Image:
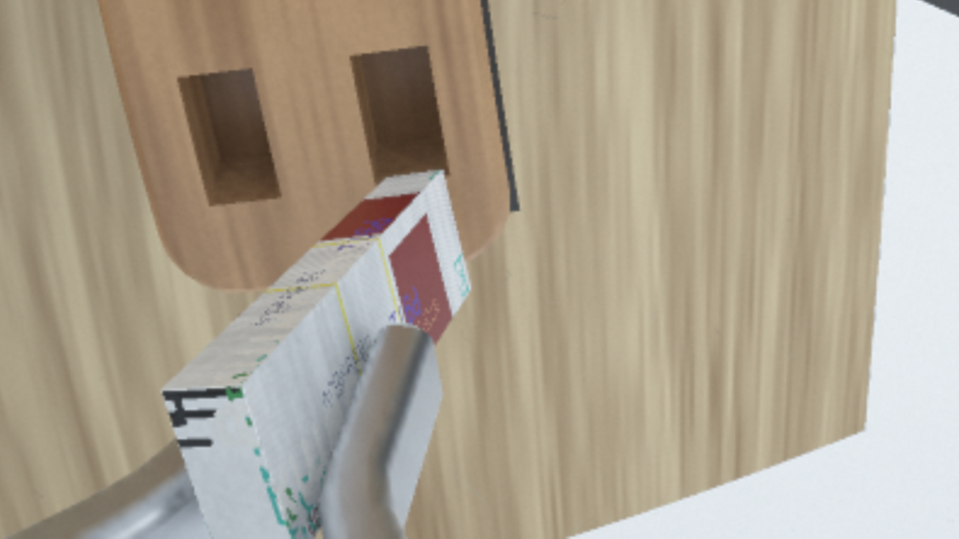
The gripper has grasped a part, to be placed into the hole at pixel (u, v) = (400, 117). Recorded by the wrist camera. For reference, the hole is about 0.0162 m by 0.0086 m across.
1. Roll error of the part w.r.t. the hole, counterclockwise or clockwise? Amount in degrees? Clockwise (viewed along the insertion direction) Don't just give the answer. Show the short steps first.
Across its tip, its midline runs from [414, 173] to [443, 291]
Matched to the hole, that would run from [420, 172] to [438, 292]
So it's rolled about 5° counterclockwise
Answer: 5 deg counterclockwise
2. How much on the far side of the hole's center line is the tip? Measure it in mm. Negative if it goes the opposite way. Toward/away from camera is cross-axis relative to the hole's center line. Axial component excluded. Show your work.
Tip at [429, 233], hole at [400, 117]
Gap along the axis ≈ 3.7 mm
Pushed straight in, it lands at [427, 216]
Its miss has a component of 99.9 px farther from the camera
Scale that way ≈ 7.84 px/mm
Offset = 99.9 / 7.84 = 12.7 mm
Answer: +12.7
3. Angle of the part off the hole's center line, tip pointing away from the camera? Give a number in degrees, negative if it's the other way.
+13
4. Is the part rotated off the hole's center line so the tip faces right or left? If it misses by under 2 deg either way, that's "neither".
right
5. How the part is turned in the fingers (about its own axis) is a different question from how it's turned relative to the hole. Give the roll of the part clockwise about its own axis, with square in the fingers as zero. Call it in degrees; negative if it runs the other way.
-11
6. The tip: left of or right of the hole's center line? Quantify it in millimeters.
2.6 mm right
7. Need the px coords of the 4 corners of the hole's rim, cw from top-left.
[349, 55], [427, 45], [450, 175], [375, 185]
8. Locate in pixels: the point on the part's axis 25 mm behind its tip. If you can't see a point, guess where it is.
[364, 312]
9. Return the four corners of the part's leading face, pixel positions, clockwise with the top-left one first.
[387, 177], [442, 169], [471, 288], [416, 295]
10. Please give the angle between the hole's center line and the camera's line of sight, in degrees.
26
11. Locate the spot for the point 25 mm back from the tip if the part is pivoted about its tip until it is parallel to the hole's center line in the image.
[439, 366]
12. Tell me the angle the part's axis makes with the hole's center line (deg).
20
